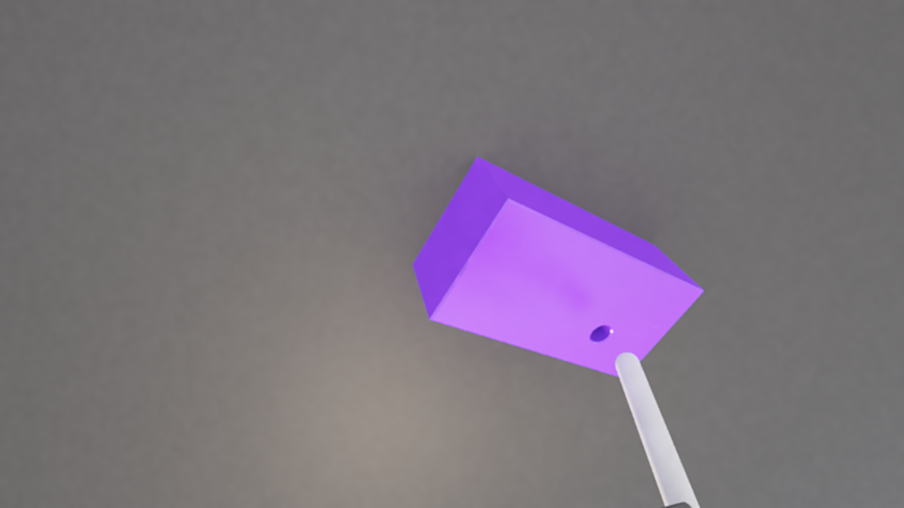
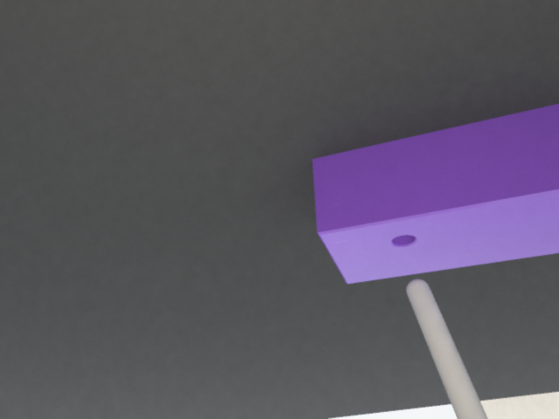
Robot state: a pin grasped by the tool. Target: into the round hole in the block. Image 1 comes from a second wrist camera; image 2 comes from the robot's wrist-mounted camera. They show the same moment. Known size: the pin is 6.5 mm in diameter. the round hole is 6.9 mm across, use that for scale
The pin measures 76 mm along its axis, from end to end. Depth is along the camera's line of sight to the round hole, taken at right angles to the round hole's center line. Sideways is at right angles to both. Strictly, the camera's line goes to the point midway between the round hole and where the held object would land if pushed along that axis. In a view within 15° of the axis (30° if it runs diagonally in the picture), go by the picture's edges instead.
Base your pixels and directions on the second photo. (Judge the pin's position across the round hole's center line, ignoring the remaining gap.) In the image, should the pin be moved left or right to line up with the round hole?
Left

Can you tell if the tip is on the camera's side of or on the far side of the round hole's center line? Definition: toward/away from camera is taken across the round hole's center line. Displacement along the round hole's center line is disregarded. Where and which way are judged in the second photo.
far side

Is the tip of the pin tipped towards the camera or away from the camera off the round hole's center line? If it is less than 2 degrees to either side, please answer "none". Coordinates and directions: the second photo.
away

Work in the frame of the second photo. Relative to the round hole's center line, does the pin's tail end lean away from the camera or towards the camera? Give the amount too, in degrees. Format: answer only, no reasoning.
8 degrees towards

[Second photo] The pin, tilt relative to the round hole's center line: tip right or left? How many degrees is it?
11 degrees left

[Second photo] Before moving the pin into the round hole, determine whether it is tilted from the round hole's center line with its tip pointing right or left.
left
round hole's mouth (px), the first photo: (601, 334)
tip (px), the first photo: (624, 355)
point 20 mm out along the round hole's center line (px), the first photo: (635, 382)
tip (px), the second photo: (414, 281)
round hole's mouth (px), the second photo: (403, 241)
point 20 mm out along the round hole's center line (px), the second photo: (415, 305)
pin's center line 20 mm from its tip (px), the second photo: (441, 344)
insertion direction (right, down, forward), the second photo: [-0.02, -0.85, 0.53]
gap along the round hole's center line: 12 mm
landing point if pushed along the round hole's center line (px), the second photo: (407, 244)
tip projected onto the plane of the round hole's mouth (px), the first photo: (603, 328)
